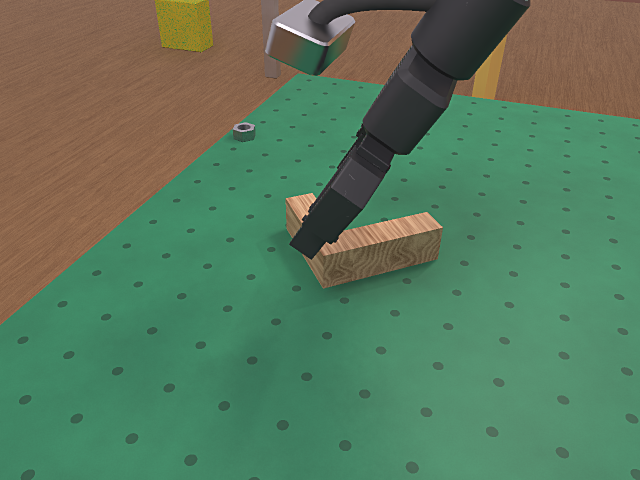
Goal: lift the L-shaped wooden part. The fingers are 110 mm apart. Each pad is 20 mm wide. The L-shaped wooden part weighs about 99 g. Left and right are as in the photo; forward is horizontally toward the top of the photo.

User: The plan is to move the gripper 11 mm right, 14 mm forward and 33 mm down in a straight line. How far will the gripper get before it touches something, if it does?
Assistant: All the way
